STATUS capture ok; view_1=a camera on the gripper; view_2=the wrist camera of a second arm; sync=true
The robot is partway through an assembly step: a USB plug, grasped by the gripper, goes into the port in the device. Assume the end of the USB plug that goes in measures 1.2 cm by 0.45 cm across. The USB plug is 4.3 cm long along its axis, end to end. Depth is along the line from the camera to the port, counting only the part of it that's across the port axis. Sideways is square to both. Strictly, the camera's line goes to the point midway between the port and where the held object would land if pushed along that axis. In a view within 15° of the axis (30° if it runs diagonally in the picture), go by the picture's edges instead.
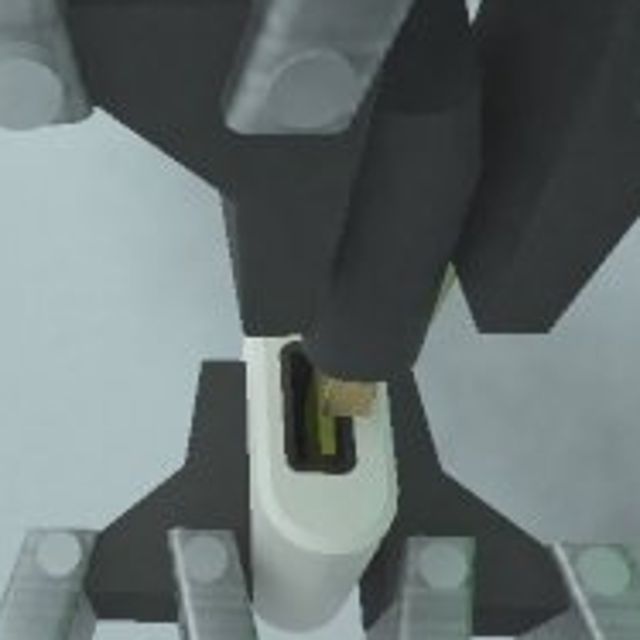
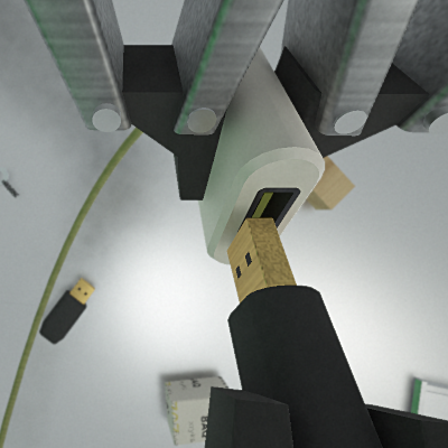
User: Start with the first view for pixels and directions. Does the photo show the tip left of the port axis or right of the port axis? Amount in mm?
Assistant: right, 1.2 mm

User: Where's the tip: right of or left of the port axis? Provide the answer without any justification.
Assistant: right

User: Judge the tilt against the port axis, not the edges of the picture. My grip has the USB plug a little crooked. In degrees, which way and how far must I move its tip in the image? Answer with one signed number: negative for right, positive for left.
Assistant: 3°

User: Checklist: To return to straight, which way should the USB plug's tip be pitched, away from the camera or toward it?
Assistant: The tip should be pitched 2° away from the camera.

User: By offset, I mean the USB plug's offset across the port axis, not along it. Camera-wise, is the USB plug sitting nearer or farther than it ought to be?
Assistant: farther

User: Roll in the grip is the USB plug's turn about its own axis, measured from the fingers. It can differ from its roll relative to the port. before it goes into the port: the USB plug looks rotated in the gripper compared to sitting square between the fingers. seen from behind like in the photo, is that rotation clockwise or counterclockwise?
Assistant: clockwise

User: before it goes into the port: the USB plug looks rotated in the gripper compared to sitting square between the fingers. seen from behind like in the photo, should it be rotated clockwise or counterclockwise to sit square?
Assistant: counterclockwise
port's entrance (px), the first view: (316, 405)
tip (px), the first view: (342, 363)
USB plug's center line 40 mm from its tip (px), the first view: (401, 67)
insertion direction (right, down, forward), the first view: [0.11, 0.51, 0.85]
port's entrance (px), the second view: (266, 214)
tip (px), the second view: (247, 234)
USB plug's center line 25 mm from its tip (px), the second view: (298, 409)
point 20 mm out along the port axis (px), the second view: (309, 340)
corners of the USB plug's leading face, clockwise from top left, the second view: (245, 217), (273, 216), (249, 249), (226, 250)
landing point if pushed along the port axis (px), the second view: (245, 226)
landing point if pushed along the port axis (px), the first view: (339, 371)

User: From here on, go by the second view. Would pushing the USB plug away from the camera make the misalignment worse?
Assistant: Yes

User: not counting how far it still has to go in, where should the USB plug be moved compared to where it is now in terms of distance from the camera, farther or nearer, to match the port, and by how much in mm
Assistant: nearer, 2.3 mm
